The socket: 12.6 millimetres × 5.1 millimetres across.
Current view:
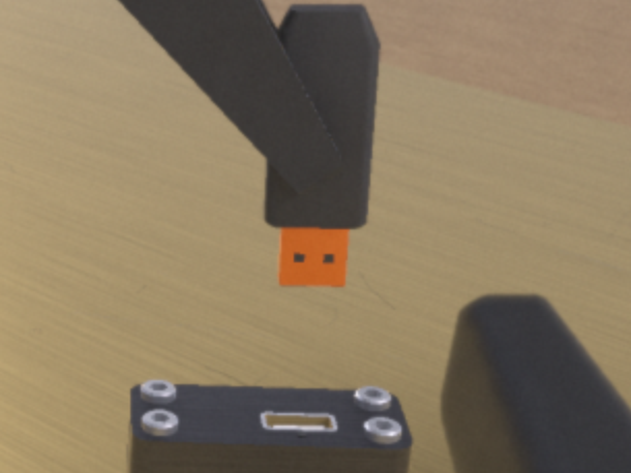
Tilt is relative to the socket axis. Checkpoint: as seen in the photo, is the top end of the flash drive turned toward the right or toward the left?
left
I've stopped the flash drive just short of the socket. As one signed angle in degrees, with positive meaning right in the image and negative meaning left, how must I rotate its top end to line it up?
2°
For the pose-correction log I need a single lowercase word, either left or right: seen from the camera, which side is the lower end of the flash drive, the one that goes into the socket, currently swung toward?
right
